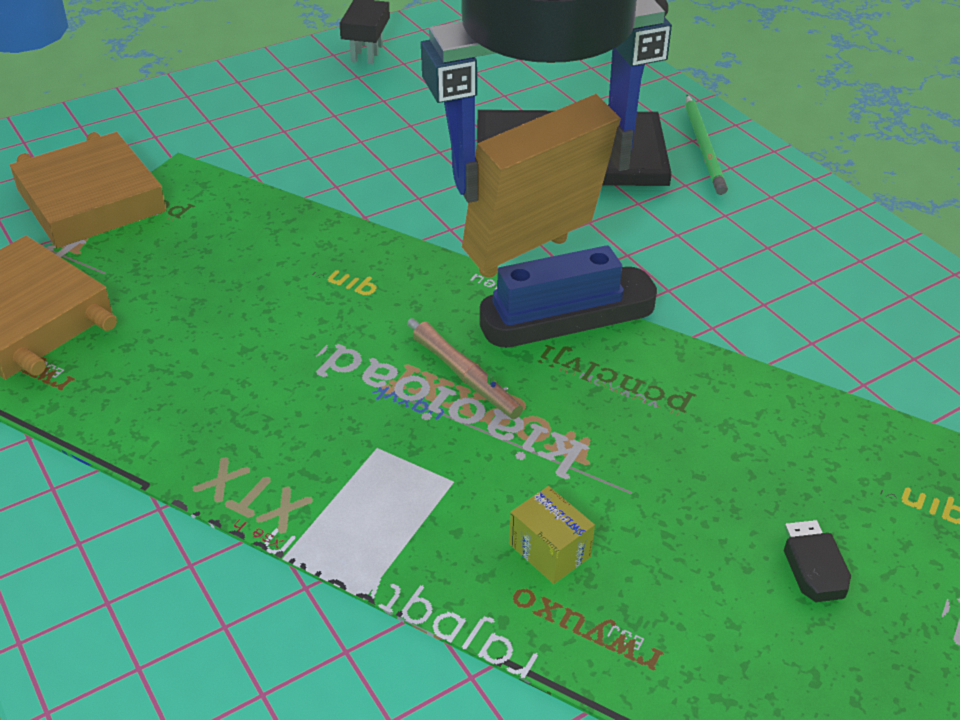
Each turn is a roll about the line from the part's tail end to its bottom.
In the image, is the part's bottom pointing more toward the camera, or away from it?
Away

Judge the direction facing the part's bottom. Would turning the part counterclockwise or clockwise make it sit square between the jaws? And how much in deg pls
16.3 degrees counterclockwise
